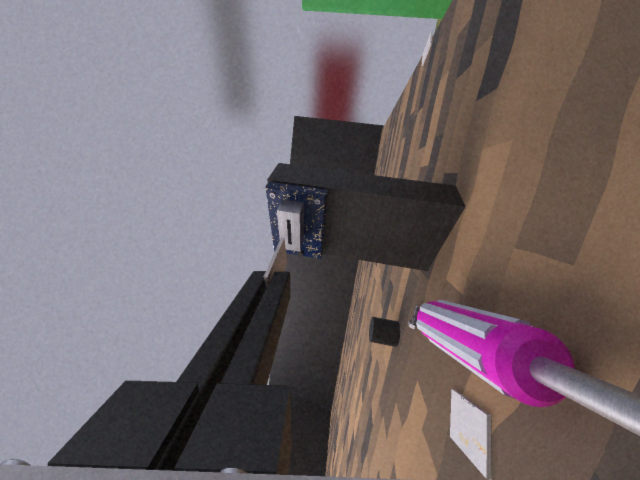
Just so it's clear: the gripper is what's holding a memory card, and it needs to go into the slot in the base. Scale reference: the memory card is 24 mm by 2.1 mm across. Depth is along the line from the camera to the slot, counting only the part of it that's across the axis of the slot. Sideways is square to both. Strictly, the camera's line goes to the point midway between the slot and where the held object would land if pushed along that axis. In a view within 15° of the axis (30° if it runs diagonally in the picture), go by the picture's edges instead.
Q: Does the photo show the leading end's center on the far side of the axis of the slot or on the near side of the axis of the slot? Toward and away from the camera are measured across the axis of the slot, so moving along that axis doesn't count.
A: Near side
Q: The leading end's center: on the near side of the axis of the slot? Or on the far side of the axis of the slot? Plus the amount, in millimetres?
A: 3.6 mm to the near side
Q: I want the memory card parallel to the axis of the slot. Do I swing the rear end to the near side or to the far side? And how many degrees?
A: 0 deg
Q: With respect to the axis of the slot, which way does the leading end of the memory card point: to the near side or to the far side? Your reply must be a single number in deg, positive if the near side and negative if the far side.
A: 0
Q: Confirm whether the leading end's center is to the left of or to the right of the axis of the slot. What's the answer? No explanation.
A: Right
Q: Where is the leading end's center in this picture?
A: [284, 250]
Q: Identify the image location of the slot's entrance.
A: [289, 232]
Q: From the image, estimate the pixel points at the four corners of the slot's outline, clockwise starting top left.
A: [286, 219], [290, 219], [291, 244], [288, 244]
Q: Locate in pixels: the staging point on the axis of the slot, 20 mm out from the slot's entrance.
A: [281, 251]
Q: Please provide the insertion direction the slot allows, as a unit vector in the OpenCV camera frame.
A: [0.18, -0.68, 0.71]
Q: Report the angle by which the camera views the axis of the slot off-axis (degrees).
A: 45
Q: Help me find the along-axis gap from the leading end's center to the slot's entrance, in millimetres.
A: 20.7
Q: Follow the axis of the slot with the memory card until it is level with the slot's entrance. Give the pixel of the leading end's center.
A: [292, 230]
